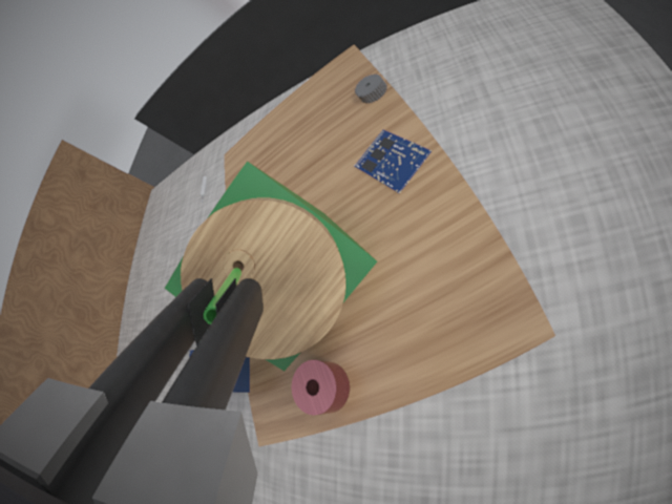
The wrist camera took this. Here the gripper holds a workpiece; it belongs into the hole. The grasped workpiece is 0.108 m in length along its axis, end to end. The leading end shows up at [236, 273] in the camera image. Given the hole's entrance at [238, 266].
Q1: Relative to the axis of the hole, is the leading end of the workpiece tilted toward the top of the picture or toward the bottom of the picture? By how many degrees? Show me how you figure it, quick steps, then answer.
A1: Leading end at [236, 273]
50 mm back along its center line: [228, 286]
If it were straight, that would be at [217, 299]
The difference has a component of 12.0 px toward the top of the picture
At about 1.7 px/mm, that's 12.0 / 1.7 = 7.1 mm
Its back end leans asin(7.1 / 50) = 8° that way, so its leading end points toward the bottom of the picture
So: 8° down

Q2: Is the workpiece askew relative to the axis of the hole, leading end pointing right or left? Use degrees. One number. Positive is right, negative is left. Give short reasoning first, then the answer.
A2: Leading end at [236, 273]
50 mm back along its center line: [228, 286]
If it were straight, that would be at [217, 299]
The difference has a component of 12.5 px right
At about 1.7 px/mm, that's 12.5 / 1.7 = 7.4 mm
Its back end leans asin(7.4 / 50) = 9° that way, so its leading end points left
So: -9

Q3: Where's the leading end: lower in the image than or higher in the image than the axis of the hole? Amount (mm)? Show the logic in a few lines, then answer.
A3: Leading end at [236, 273], hole at [238, 266]
Gap along the axis ≈ 8.0 mm
Pushed straight in, it lands at [238, 270]
Its miss has a component of 3.6 px toward the bottom of the picture
Scale that way ≈ 1.33 px/mm
Offset = 3.6 / 1.33 = 2.7 mm
So: 2.7 mm lower
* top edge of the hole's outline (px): [237, 260]
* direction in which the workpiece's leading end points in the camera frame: [-0.22, -0.08, 0.97]
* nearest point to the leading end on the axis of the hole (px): [235, 269]
